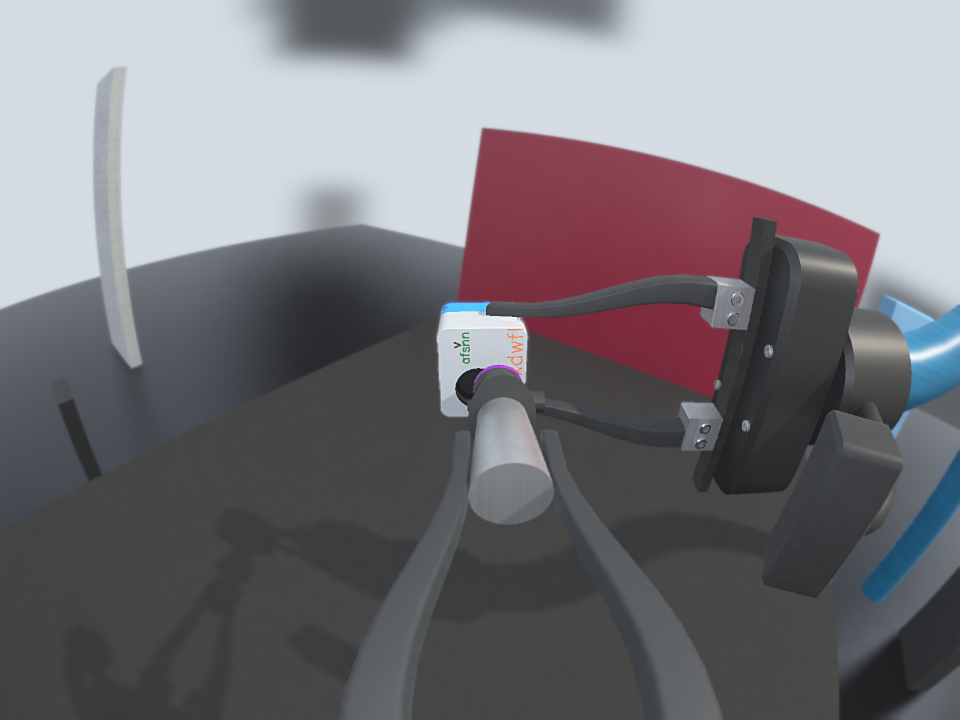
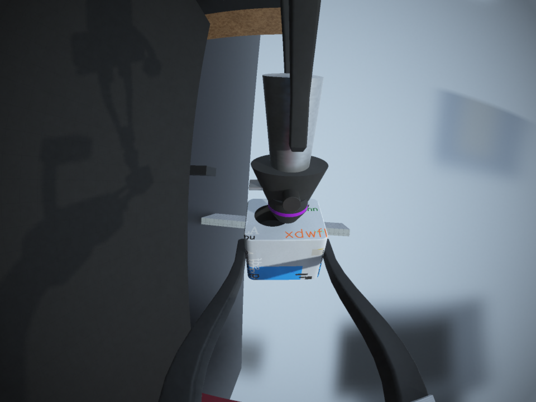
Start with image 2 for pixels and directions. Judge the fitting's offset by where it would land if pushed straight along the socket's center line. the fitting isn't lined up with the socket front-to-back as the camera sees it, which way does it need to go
back, away from the camera
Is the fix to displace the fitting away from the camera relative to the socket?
Yes
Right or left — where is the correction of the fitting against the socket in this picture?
Left
